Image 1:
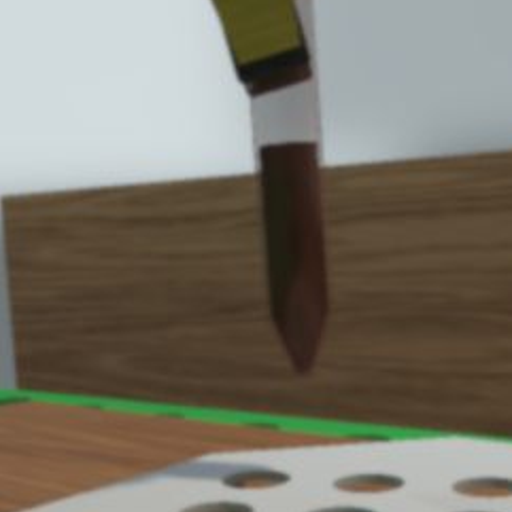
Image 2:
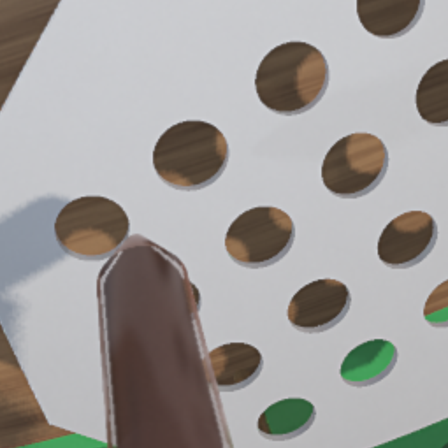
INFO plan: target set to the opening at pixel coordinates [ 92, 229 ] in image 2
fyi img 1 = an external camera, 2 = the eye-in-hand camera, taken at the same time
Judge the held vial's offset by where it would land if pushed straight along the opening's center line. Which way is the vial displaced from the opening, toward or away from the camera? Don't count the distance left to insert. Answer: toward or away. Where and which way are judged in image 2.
toward
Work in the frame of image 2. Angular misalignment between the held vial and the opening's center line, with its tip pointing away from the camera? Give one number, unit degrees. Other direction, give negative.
-0.4
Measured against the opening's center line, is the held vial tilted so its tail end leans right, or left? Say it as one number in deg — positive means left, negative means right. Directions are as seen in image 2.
1.5
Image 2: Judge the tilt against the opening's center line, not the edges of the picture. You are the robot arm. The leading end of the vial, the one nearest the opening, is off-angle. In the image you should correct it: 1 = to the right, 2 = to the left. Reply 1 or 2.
2
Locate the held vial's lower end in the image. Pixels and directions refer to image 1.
[304, 375]
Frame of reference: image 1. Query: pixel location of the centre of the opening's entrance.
[256, 479]
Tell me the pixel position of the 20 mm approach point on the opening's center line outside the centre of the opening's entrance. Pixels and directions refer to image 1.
[251, 387]
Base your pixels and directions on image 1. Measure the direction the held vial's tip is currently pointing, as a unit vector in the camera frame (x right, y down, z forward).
[0.07, 0.99, 0.12]
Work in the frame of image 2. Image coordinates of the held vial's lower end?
[136, 242]
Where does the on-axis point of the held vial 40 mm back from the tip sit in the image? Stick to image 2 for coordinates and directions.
[162, 406]
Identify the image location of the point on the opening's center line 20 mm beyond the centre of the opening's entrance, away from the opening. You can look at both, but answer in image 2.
[98, 284]
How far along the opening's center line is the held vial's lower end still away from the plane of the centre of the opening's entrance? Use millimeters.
22.0 mm
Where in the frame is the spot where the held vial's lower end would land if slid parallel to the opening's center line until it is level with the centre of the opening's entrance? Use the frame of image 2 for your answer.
[124, 185]
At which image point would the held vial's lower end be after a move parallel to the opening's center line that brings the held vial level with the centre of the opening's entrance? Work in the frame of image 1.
[309, 476]
